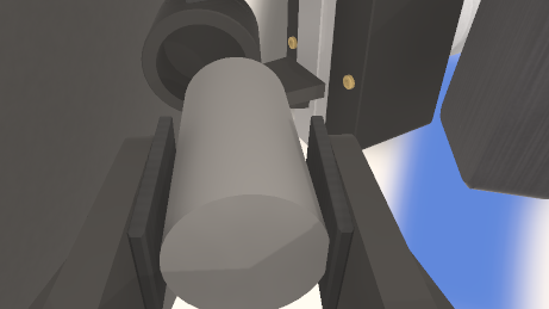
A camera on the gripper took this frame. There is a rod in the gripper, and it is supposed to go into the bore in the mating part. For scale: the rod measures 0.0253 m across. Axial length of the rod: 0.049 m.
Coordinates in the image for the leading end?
[235, 105]

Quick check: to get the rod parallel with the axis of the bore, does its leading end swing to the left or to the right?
right

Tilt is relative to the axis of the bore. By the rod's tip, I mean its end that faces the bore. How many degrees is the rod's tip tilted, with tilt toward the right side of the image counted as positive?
-2°

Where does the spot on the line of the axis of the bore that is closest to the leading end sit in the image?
[196, 102]

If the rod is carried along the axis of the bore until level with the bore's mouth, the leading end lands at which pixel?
[236, 69]

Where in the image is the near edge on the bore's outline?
[204, 24]

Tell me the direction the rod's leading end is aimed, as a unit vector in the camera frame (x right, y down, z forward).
[-0.10, -0.50, 0.86]

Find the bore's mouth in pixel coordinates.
[202, 67]

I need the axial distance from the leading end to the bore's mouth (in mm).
18.6 mm

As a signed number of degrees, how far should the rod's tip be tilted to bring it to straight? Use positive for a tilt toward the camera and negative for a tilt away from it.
+5°

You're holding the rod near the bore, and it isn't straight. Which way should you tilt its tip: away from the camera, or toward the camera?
toward
